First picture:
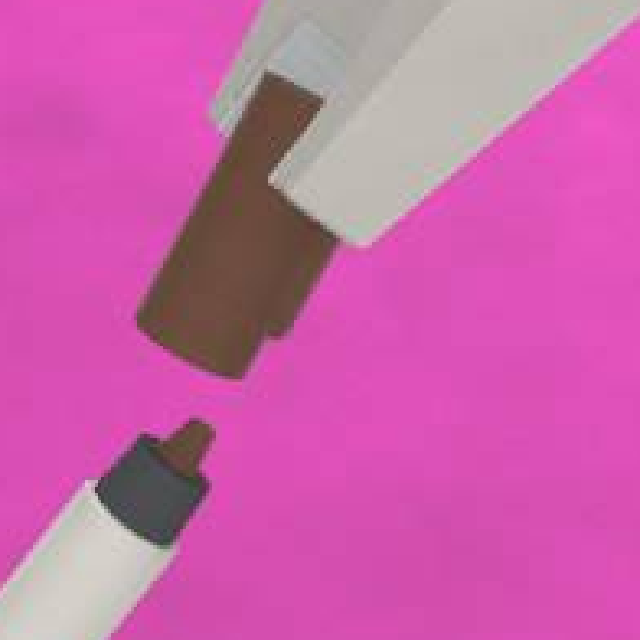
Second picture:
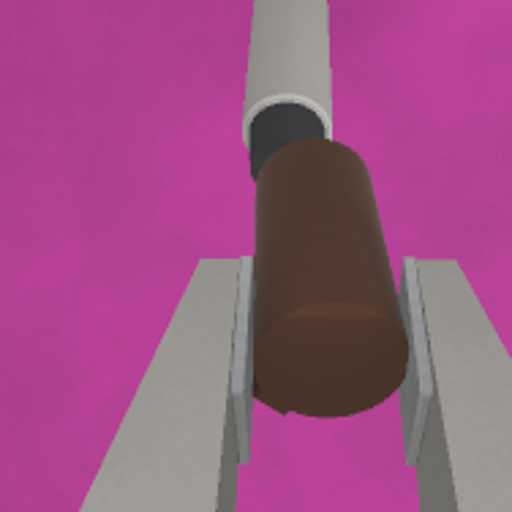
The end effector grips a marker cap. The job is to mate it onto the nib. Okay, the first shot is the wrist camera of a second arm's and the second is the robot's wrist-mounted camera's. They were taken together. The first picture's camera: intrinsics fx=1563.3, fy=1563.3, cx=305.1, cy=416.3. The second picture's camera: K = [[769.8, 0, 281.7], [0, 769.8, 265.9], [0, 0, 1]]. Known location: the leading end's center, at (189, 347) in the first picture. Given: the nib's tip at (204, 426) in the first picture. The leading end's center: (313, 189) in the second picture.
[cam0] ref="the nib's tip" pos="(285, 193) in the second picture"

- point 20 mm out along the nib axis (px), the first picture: (282, 328)
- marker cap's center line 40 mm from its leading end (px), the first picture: (313, 121)
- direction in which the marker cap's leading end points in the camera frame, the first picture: [-0.48, 0.84, 0.23]
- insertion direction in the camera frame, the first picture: [-0.62, 0.76, 0.17]
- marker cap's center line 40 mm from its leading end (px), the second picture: (329, 346)
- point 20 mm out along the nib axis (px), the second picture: (283, 270)
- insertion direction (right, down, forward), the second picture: [0.02, -0.72, 0.70]
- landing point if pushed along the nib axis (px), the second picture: (313, 159)
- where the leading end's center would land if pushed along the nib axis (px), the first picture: (156, 389)
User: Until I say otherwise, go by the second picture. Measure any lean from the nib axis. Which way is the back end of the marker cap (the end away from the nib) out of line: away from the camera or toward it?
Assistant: Toward it
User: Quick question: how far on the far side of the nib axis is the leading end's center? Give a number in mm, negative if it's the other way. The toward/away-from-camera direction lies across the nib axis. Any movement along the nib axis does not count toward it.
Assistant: -8.2
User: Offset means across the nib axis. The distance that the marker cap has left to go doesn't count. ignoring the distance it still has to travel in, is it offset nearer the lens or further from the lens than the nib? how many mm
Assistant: nearer the lens, 8.2 mm
